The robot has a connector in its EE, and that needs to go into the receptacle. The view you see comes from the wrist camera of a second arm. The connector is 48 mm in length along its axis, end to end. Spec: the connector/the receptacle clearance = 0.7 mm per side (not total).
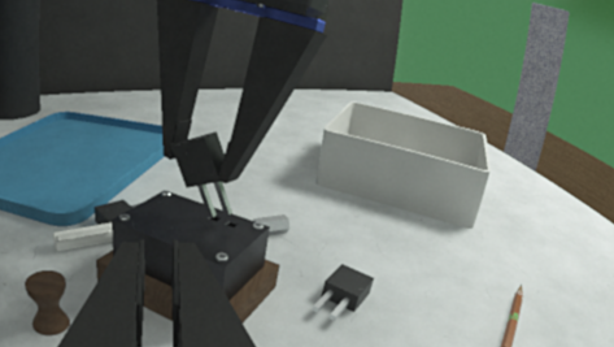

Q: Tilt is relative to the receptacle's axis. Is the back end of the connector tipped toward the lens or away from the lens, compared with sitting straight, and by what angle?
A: Away from the lens, 13°
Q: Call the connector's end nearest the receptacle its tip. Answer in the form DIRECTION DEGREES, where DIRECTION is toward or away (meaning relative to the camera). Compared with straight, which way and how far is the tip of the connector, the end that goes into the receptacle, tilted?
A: toward 13
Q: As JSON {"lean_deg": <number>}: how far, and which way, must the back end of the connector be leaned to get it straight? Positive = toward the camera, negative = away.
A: {"lean_deg": 13}
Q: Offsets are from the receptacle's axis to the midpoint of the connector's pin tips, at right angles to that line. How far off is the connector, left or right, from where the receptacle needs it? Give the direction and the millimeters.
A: 2.1 mm left
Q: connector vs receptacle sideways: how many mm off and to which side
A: 2.1 mm, left
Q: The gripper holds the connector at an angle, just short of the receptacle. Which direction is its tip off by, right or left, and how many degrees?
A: Right, 23 degrees
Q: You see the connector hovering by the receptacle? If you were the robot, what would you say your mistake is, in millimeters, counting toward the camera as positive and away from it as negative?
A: +3.7 mm
